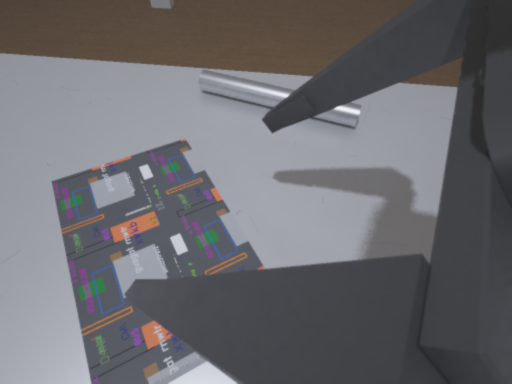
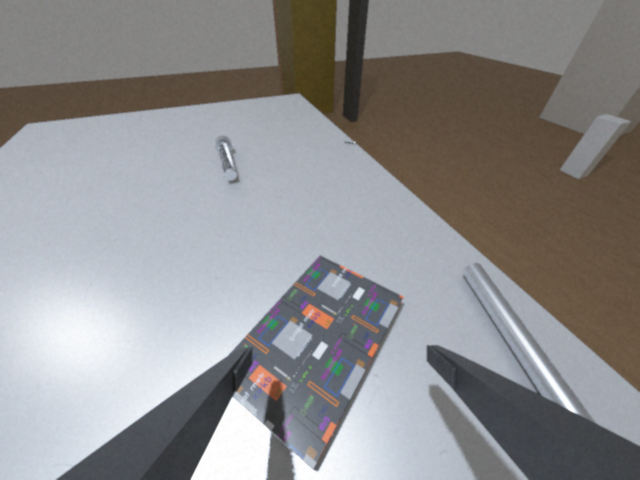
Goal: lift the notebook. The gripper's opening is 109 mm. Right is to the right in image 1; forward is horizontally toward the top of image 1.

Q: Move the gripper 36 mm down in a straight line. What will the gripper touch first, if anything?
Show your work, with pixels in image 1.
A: Path of the gripper's tip: (218, 190) to (222, 231)
Height above the table: 64 mm to 28 mm
Nothing is in the way.
Answer: Nothing
